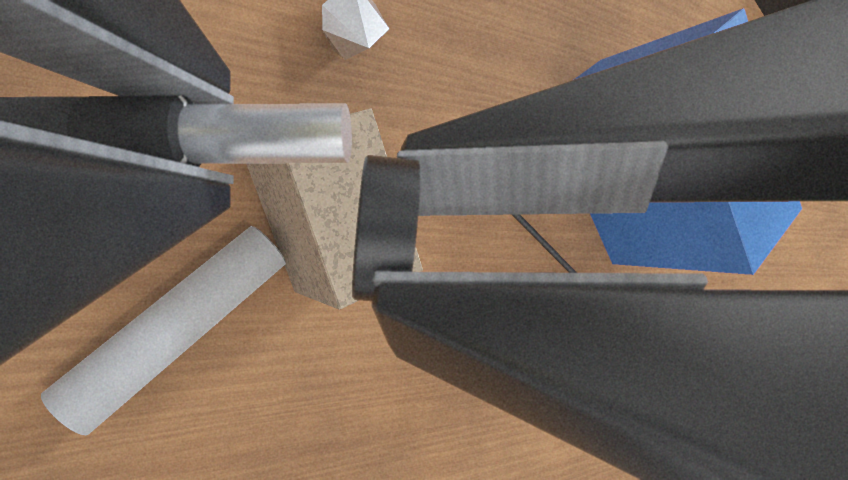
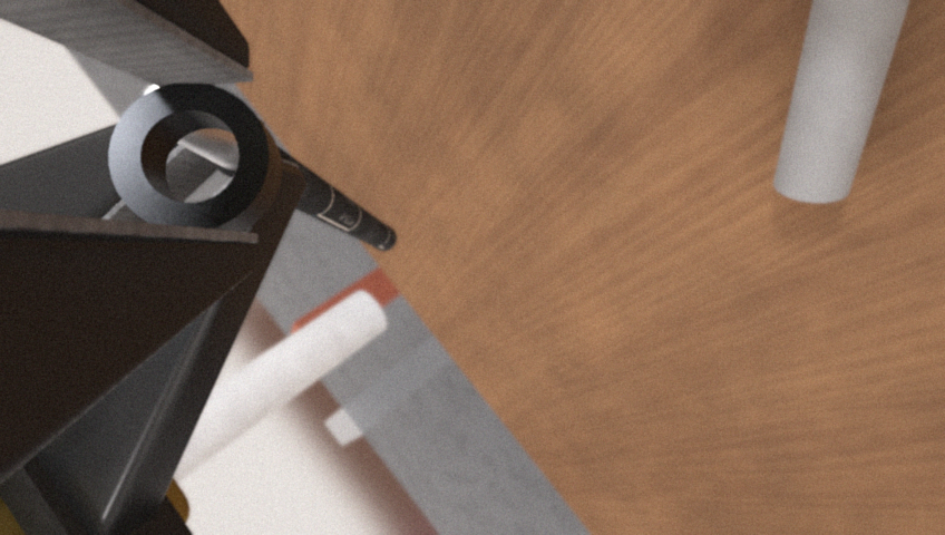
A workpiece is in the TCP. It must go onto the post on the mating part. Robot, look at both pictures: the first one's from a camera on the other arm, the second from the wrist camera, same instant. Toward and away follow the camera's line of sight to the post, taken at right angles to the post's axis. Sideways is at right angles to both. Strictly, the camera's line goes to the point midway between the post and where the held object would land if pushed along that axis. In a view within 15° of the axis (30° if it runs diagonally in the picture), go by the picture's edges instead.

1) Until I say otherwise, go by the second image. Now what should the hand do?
Tilt the workpiece's tail end 4.5° toward the bottom of the picture and 7.8° away from the viewer, pivoting on its leading end. Shift the workpiece 3.9 mm toward the top of the picture and 9.6 mm away from the viewer. Then slide it straight on.

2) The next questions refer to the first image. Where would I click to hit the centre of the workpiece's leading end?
[359, 227]

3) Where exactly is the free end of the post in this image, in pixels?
[346, 133]

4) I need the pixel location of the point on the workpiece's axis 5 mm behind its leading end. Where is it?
[404, 231]

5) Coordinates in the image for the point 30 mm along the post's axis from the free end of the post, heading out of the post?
[622, 131]

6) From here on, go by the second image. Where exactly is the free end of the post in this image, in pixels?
[165, 107]

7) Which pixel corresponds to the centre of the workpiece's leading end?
[210, 170]

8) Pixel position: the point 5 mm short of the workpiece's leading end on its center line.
[192, 158]

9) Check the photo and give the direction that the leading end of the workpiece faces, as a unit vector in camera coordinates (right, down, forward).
[-0.10, 0.08, 0.99]

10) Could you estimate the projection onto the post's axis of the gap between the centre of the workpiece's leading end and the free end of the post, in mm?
1.3 mm

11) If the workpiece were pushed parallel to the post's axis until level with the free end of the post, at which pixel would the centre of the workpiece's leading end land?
[216, 173]

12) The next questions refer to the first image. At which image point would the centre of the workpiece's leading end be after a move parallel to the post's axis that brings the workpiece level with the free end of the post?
[347, 227]
